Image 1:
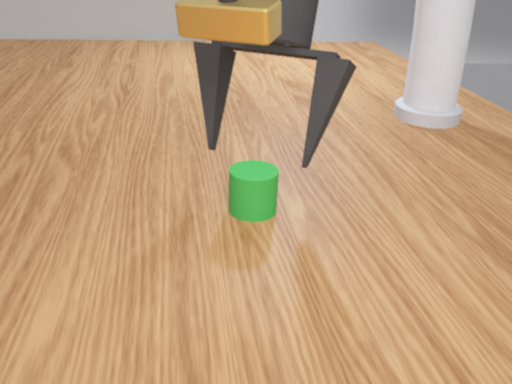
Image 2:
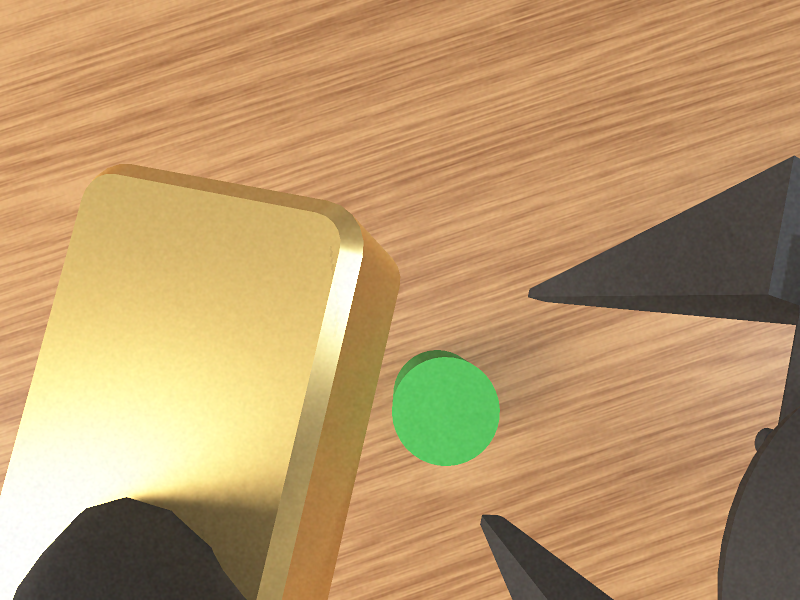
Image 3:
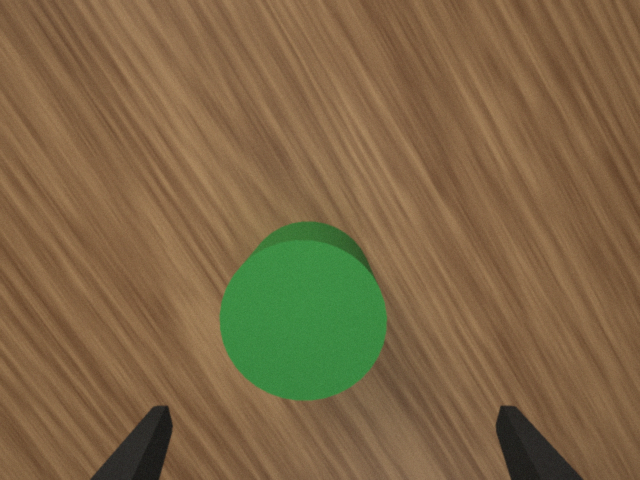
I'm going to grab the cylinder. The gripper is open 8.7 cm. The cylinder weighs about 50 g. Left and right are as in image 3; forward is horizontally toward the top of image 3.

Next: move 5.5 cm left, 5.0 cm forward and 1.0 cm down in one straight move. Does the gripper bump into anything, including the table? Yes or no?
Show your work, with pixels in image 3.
Path of the gripper's tip: (333, 415) to (130, 223)
Height above the table: 3.8 cm to 2.8 cm
After 4.1 cm, a finger hits the cylinder at (383, 308).
Answer: Yes
